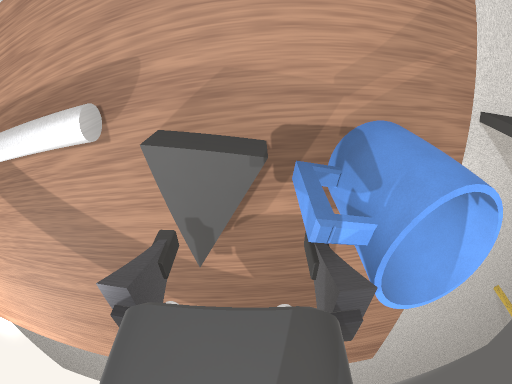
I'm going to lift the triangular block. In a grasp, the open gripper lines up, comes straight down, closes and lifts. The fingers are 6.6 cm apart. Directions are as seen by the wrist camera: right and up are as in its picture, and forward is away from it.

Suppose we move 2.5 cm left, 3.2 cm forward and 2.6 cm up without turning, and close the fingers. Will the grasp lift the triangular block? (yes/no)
yes

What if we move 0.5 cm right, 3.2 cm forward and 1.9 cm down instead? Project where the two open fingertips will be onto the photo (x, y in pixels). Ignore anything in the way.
[200, 257] and [301, 257]

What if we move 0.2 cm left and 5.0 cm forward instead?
[195, 225] and [287, 225]
